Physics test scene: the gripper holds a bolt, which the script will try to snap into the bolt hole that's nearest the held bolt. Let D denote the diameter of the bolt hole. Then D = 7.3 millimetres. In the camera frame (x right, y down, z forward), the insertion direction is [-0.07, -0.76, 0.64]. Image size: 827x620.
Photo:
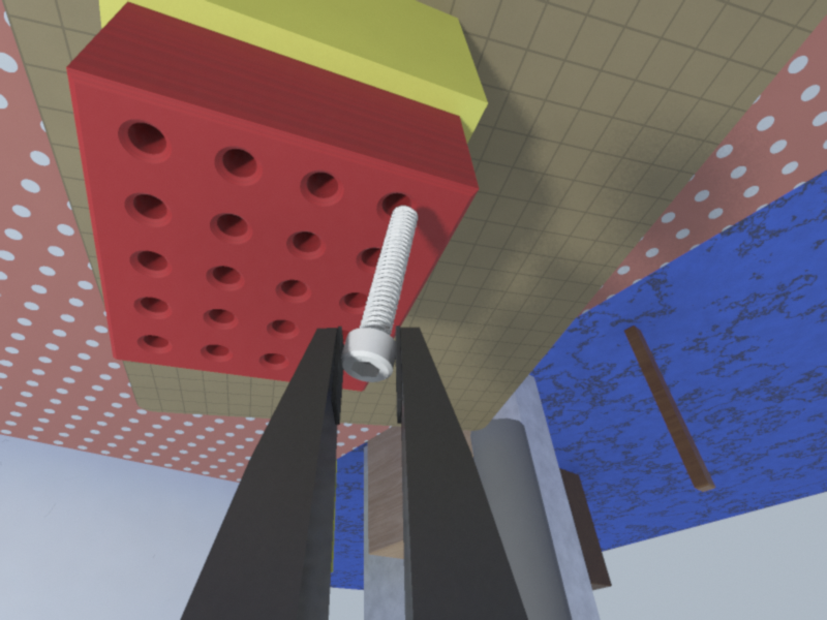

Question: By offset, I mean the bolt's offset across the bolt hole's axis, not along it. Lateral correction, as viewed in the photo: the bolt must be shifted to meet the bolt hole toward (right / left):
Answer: Left

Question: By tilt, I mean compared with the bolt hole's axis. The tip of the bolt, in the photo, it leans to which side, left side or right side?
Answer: right

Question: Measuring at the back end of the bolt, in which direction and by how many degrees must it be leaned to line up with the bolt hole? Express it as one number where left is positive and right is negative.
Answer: -13°

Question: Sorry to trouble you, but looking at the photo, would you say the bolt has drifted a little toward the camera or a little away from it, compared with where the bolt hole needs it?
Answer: toward

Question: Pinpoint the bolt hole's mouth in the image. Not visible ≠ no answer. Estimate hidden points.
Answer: (397, 208)

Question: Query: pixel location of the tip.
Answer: (405, 215)

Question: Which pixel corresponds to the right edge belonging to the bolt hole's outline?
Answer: (411, 207)

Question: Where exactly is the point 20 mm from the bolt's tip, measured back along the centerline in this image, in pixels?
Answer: (389, 277)

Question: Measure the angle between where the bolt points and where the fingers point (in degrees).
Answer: 11

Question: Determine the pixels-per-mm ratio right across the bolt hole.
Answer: 4.1

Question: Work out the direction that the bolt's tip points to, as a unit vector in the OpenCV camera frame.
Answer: [0.15, -0.76, 0.64]

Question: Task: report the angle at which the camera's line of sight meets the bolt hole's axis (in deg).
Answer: 38

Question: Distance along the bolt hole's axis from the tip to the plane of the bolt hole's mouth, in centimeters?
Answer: 0.8 cm

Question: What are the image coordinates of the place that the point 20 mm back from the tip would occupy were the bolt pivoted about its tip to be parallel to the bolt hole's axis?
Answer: (410, 278)

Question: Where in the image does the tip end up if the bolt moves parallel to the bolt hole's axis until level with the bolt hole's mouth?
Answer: (403, 195)
